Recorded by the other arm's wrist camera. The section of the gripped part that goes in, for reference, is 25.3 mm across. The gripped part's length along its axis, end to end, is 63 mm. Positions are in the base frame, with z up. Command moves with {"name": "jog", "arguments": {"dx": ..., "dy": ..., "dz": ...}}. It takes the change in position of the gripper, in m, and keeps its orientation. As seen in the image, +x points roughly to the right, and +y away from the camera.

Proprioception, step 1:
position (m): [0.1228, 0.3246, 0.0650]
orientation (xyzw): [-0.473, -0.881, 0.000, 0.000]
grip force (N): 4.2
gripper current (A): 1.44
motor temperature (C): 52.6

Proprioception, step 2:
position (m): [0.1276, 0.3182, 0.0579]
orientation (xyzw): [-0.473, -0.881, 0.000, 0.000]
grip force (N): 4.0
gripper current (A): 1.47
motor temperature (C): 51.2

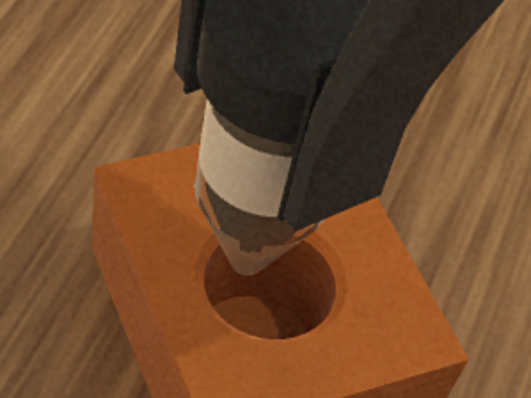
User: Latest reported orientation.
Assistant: [-0.473, -0.881, 0.000, 0.000]
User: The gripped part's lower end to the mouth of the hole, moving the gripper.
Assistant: {"name": "jog", "arguments": {"dx": 0.0066, "dy": 0.0044, "dz": -0.0102}}
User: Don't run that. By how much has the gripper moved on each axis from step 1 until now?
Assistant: [0.0048, -0.0064, -0.0071]
